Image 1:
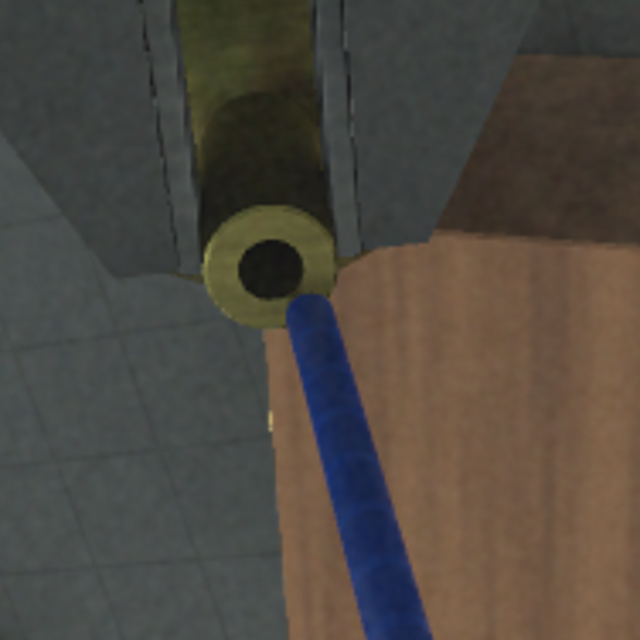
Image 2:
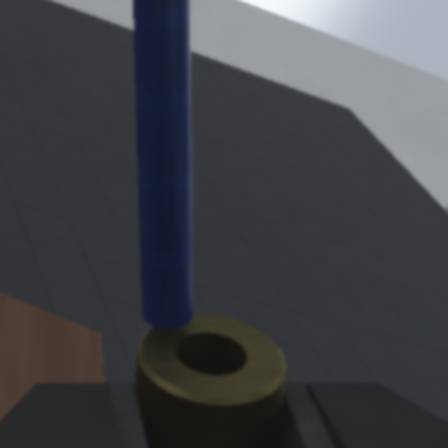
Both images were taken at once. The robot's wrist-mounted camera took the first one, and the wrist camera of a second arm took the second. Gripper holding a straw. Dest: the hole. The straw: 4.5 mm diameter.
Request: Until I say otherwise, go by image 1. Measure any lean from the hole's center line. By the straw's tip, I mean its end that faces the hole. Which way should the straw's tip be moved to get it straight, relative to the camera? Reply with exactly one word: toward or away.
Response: away
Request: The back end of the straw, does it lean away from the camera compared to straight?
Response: Yes
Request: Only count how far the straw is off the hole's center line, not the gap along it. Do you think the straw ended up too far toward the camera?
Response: No
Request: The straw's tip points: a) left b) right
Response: a
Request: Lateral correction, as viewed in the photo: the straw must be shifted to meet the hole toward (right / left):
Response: Left
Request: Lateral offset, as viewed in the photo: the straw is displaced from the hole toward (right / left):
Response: Right
